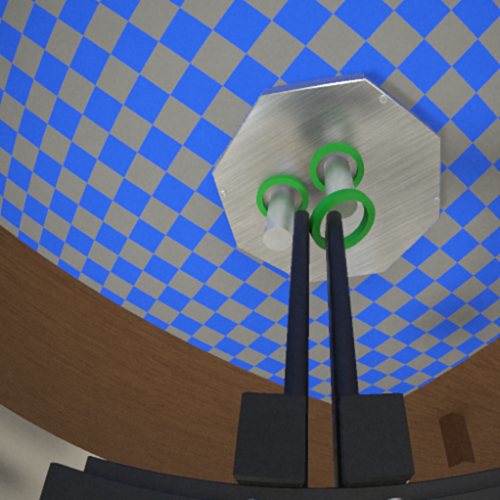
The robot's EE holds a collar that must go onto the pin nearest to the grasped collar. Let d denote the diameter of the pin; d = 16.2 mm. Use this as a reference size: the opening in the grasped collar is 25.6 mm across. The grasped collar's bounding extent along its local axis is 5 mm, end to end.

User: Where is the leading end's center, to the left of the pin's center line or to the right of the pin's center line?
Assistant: Left

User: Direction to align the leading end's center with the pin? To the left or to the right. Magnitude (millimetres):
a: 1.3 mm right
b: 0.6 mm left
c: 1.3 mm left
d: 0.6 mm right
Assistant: a

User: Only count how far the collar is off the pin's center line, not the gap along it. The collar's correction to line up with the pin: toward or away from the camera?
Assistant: Away

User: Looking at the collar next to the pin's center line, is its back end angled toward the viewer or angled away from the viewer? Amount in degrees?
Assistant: 5.0 deg away

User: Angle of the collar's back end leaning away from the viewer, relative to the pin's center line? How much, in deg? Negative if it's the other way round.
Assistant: 5.0

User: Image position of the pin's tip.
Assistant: (341, 205)

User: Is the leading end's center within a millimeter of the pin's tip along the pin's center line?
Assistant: No

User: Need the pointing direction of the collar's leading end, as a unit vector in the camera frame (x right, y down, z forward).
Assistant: [-0.37, -0.51, 0.78]

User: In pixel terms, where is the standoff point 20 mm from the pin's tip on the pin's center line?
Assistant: (344, 228)

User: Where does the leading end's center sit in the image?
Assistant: (340, 218)

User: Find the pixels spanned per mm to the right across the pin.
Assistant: 1.9

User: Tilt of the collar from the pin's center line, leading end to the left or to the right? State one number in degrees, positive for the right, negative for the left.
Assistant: -21.2

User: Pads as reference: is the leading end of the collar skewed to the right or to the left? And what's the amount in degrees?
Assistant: 21.7 deg left

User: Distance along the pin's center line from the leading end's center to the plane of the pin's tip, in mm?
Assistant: 12.8 mm

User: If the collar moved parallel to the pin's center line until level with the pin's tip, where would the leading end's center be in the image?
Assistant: (339, 204)
